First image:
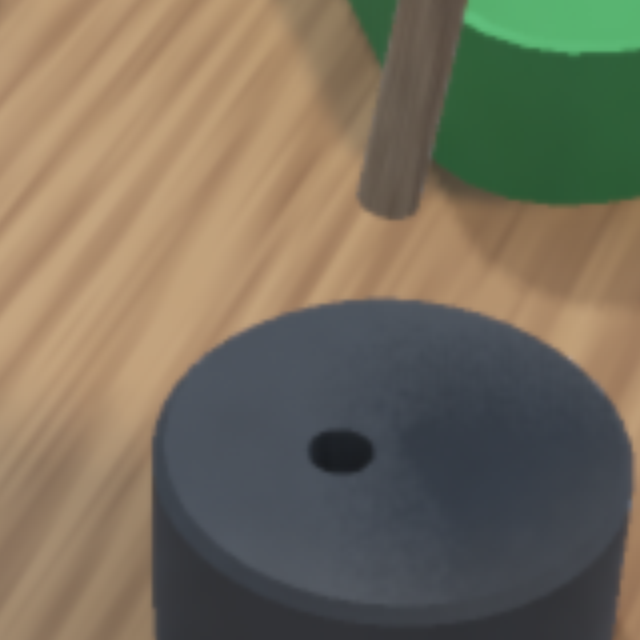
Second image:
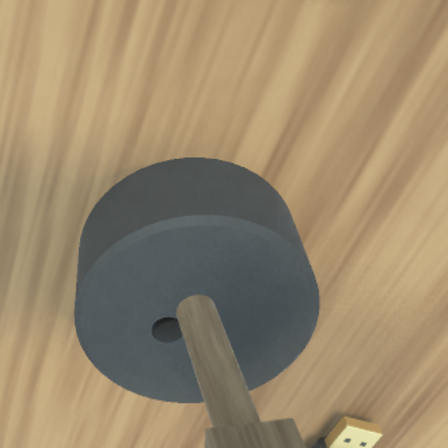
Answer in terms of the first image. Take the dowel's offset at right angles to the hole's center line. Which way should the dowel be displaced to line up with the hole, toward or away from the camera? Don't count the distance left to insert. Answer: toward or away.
toward
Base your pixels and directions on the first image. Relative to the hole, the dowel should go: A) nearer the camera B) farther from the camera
A
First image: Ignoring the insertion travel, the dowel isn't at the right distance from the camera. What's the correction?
Bring it closer to the camera.
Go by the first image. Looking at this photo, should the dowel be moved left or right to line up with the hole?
It should be moved left.
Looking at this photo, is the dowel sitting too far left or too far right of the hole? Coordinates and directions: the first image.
It's sitting too far right.
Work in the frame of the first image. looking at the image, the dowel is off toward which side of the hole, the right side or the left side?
the right side
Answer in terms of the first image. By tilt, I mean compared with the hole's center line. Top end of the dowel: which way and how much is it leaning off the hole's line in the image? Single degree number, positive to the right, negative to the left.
8°
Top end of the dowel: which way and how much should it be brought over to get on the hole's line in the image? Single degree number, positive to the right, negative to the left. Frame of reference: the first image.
-8°
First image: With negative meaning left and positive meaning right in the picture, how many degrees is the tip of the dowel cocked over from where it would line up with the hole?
-8°
